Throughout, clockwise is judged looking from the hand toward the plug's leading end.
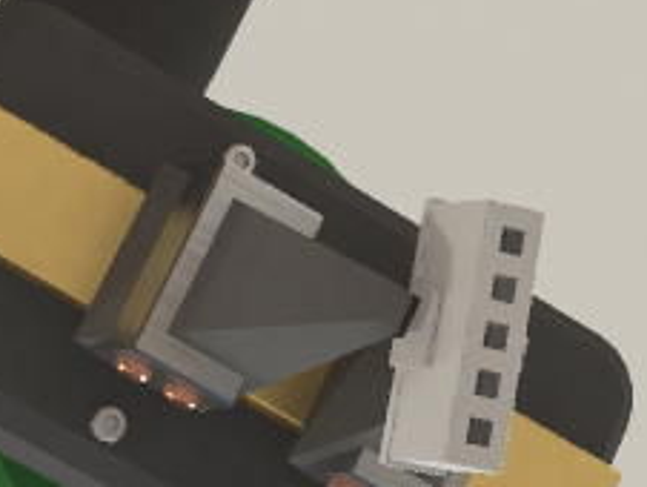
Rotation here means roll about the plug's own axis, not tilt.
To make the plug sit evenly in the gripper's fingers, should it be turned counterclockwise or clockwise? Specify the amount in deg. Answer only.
counterclockwise, 16.5°
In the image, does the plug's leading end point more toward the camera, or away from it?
toward
